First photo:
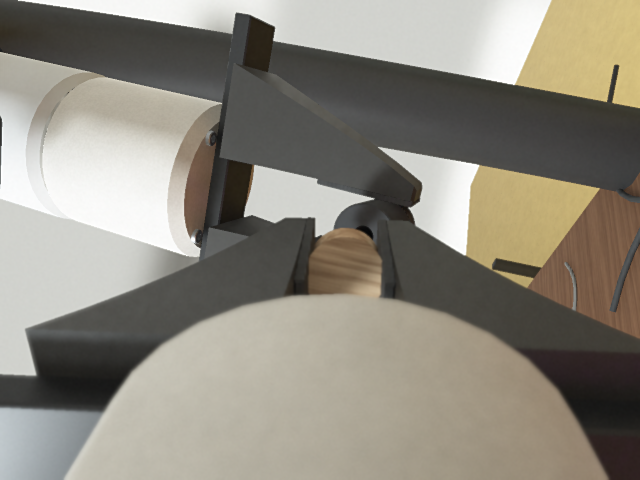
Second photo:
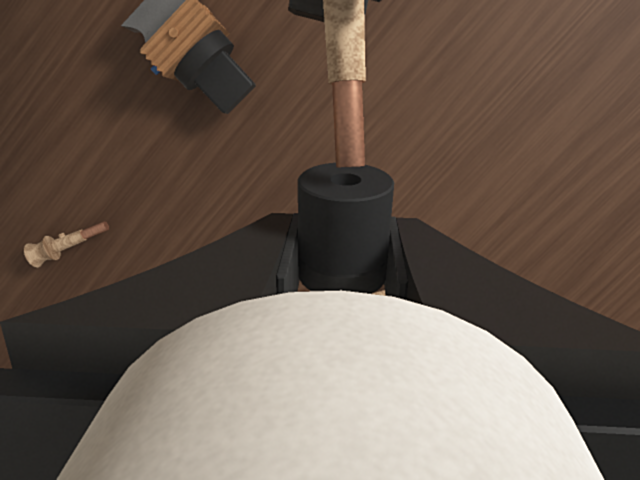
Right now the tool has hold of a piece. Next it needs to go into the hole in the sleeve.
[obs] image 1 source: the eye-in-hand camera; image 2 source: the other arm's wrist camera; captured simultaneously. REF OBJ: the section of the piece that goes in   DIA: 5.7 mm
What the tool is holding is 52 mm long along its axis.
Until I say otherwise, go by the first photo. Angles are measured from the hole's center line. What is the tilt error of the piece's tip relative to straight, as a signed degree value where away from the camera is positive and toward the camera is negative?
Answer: +20°

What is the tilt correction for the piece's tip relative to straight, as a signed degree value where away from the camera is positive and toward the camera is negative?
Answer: -20°

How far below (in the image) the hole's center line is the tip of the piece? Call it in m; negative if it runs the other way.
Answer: -0.002

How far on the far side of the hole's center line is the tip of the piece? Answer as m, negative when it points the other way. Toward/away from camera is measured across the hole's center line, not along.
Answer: 0.003

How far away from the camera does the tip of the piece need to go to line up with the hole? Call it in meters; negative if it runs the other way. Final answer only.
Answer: -0.003

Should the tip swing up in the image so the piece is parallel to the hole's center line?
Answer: No

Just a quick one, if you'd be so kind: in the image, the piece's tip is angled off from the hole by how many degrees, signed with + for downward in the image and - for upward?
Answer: -8°
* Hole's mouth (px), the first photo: (363,236)
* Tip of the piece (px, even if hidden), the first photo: (346,237)
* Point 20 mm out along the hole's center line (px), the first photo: (337,246)
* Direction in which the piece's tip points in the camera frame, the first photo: [0.05, -0.17, 0.98]
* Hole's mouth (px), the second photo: (345,179)
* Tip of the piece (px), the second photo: (350,166)
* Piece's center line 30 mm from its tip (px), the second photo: (343,5)
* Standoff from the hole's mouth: 0.004 m
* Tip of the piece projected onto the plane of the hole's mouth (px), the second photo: (349,186)
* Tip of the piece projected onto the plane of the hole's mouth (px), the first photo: (351,235)

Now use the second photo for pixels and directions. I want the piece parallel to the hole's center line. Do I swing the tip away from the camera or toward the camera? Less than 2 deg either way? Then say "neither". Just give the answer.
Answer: Away

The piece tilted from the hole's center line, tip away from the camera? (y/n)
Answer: No
